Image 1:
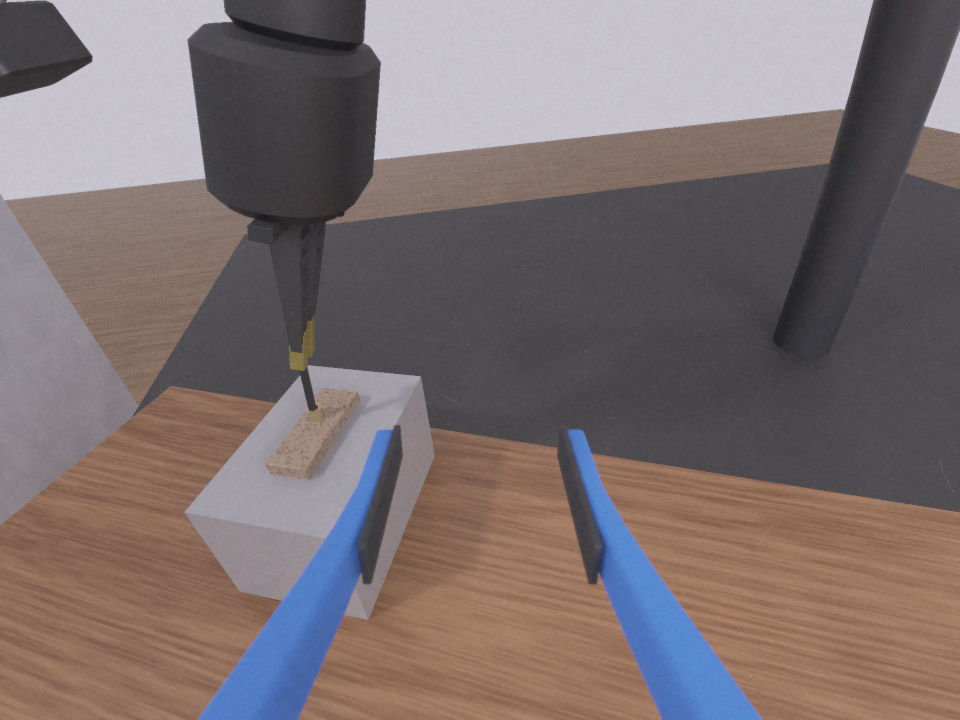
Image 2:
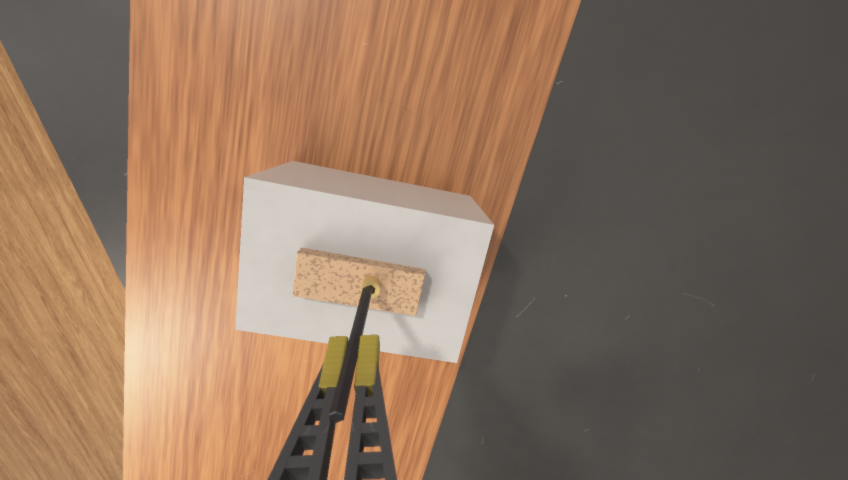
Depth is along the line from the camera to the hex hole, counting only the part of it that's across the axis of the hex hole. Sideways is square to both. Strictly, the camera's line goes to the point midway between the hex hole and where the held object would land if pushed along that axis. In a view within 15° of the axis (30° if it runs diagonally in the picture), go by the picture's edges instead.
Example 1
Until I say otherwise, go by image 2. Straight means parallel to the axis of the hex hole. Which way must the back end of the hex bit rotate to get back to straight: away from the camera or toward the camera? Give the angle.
Toward the camera, 7°
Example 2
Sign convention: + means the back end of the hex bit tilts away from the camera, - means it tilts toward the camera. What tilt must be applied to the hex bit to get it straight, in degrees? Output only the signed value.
-7
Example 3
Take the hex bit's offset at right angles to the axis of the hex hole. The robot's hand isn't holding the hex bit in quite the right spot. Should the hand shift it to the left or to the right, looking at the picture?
It should shift it to the right.
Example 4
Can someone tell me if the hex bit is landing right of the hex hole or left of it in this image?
It's landing left of it.
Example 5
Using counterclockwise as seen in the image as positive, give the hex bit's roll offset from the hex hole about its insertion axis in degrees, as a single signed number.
11
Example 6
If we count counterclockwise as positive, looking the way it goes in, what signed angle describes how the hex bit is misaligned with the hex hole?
11°
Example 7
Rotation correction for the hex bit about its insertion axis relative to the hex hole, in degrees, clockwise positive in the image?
+11
